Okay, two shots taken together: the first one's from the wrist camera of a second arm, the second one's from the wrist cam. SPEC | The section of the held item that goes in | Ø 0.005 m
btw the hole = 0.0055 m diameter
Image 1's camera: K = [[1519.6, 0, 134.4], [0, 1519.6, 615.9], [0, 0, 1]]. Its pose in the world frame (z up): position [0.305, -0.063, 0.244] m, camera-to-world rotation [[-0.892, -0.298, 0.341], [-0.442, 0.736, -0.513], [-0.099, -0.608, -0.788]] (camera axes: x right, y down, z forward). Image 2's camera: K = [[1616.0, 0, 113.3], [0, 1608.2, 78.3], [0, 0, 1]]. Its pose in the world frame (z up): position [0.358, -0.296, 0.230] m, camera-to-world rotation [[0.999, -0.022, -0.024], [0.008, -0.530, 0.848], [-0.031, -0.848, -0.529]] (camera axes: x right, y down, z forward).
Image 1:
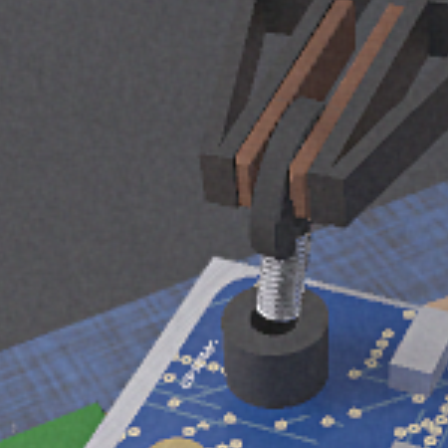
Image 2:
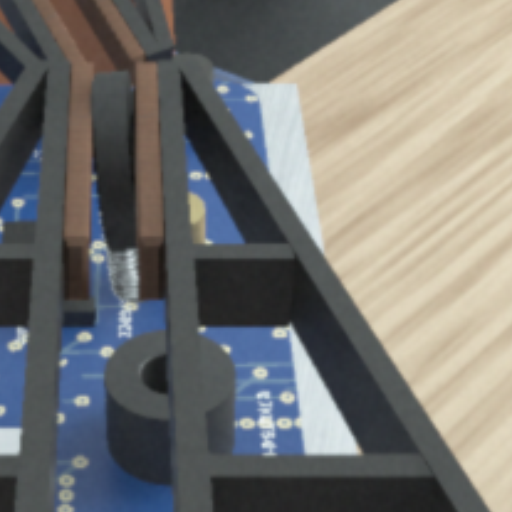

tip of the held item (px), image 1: [278, 308]
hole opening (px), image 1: [274, 318]
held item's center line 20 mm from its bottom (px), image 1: [299, 141]
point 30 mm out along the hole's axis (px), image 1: [266, 84]
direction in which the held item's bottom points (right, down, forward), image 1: [-0.03, 0.66, 0.75]
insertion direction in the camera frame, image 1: [0.10, 0.61, 0.79]
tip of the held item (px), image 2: [138, 285]
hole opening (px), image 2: [169, 373]
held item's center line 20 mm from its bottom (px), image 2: [112, 124]
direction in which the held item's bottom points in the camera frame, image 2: [0.12, 0.77, 0.62]
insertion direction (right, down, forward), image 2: [0.03, 0.85, 0.53]
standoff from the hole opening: 6 mm
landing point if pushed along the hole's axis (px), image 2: [139, 337]
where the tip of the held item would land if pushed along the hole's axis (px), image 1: [280, 352]
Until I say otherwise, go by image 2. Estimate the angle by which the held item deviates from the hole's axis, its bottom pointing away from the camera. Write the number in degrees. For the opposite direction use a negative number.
7
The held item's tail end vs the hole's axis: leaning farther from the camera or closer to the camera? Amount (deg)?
closer, 7 deg
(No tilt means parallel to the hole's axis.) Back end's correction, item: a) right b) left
a
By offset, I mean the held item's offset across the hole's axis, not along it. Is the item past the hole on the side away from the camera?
Yes
